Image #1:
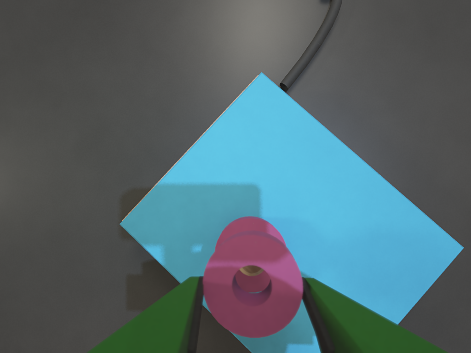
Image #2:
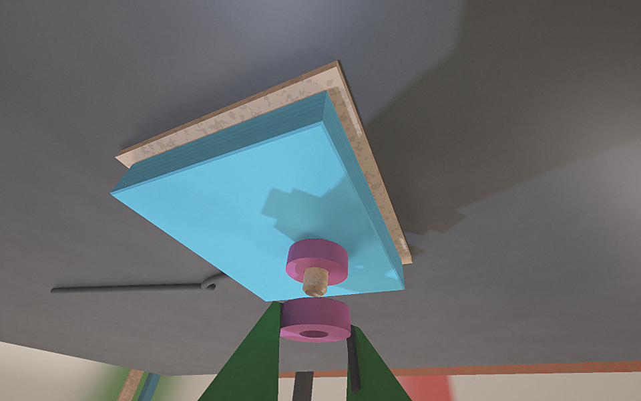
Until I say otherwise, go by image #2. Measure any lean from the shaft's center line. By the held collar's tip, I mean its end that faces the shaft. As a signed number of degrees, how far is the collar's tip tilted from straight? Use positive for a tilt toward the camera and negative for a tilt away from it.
+2°

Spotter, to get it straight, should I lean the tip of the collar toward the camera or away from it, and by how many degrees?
Away from the camera, 2°

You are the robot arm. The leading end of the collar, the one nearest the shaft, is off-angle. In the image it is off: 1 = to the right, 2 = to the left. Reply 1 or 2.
2

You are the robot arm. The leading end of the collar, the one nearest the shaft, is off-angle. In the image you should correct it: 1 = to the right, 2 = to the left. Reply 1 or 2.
1

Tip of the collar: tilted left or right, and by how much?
Left by 4°

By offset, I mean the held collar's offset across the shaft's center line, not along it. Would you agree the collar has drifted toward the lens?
Yes

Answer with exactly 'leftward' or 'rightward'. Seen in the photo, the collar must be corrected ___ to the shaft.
leftward
